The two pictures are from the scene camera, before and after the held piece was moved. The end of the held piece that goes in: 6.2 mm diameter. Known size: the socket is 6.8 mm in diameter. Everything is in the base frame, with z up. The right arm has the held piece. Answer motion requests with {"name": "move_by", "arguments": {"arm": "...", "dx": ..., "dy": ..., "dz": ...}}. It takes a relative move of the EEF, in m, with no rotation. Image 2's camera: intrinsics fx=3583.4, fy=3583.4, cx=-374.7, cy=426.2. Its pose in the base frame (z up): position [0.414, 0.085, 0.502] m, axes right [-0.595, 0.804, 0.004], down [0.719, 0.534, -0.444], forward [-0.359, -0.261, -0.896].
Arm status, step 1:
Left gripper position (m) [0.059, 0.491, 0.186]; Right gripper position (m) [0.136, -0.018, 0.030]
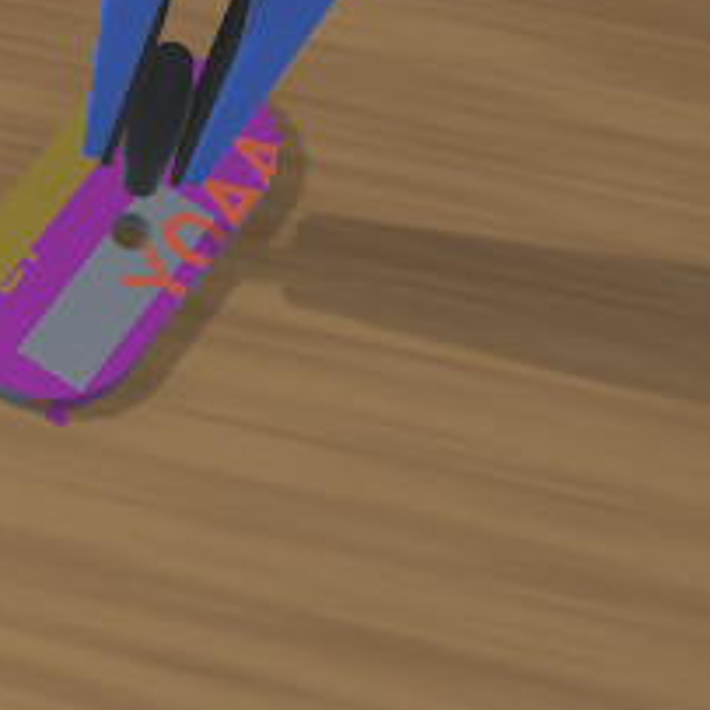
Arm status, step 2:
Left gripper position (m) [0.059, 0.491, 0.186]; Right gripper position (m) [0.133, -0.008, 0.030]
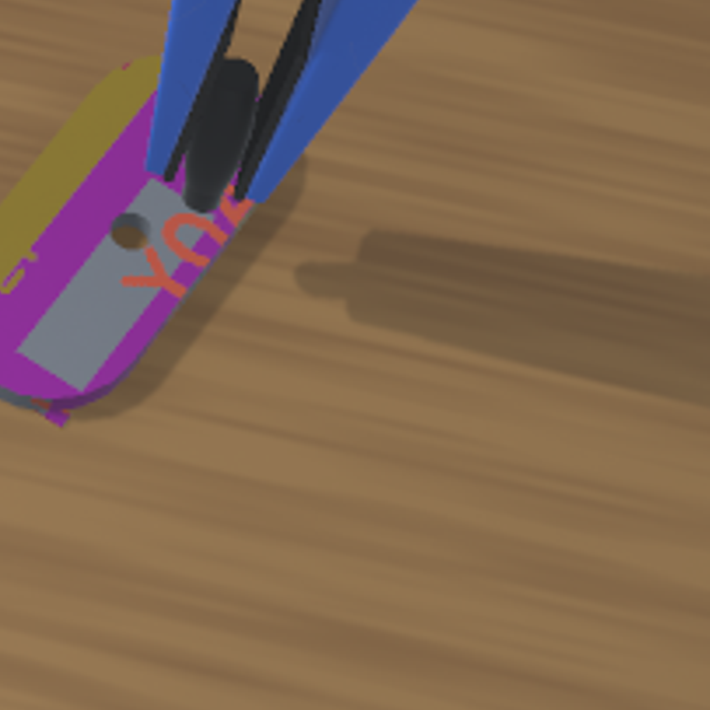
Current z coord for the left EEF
0.186 m
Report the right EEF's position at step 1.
[0.136, -0.018, 0.030]
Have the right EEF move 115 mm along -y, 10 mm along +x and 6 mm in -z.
{"name": "move_by", "arguments": {"arm": "right", "dx": 0.010, "dy": -0.115, "dz": -0.006}}
